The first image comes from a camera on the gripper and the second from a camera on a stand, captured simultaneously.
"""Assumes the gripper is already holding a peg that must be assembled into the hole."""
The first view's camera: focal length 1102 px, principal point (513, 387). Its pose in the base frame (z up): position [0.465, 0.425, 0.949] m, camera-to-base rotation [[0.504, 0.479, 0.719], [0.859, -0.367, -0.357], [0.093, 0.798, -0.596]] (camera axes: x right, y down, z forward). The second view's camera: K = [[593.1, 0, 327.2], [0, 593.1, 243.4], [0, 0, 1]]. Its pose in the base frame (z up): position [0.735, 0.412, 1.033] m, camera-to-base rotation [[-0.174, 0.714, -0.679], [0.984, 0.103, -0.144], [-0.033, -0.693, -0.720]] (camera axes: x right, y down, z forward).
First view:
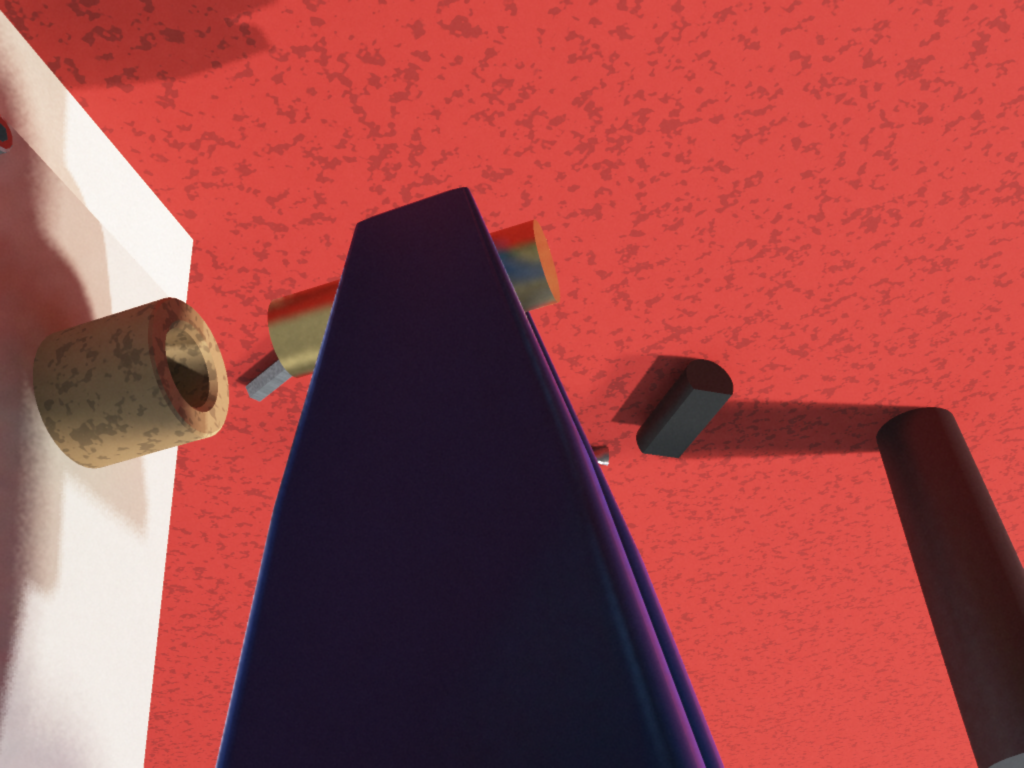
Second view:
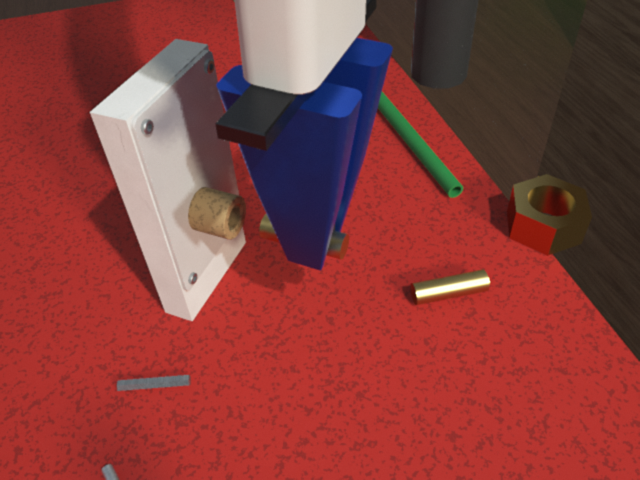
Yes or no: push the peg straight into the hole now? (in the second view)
Yes. It's lined up and straight, so slide it straight in.
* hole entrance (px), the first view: (192, 366)
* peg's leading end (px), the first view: (287, 338)
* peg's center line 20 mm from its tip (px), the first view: (422, 298)
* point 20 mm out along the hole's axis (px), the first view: (321, 327)
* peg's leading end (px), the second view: (265, 225)
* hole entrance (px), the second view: (235, 218)
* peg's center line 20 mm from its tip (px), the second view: (306, 236)
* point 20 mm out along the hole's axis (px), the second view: (275, 228)
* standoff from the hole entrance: 14.8 mm
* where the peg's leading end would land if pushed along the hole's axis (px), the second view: (235, 217)
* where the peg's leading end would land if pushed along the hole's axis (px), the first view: (192, 366)
